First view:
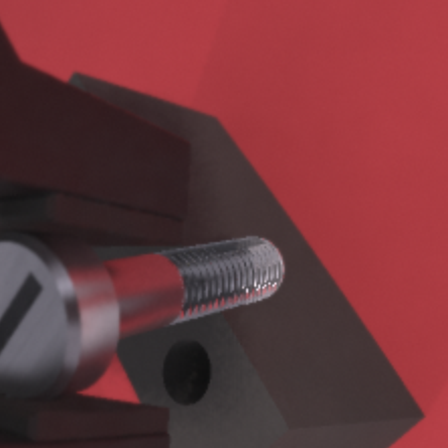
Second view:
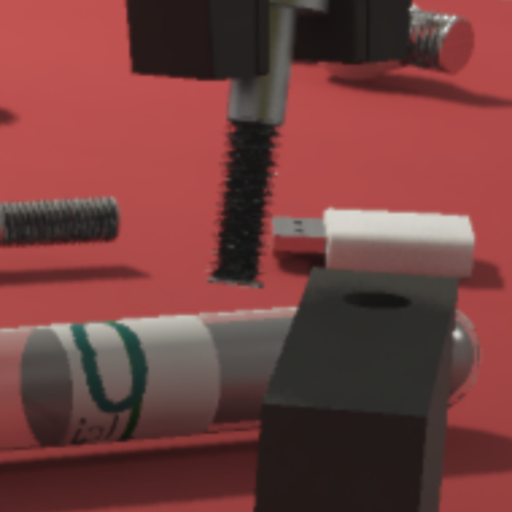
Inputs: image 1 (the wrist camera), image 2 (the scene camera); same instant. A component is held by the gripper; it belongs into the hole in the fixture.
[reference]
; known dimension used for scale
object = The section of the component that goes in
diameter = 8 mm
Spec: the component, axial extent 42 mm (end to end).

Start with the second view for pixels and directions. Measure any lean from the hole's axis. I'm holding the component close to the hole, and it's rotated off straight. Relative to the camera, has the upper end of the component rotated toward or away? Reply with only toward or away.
away

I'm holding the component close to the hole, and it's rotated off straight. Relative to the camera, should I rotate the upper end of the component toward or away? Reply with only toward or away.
toward

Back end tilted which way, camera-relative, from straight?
Away from the camera.

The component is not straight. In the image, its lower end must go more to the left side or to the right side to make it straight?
right

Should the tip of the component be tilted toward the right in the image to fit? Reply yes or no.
yes

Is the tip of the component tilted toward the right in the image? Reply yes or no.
no

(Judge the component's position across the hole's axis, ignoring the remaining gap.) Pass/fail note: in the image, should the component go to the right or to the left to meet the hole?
To the right

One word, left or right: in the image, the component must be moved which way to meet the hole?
right

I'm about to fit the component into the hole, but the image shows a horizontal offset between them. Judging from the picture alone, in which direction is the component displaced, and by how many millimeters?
Left, 18.4 mm.
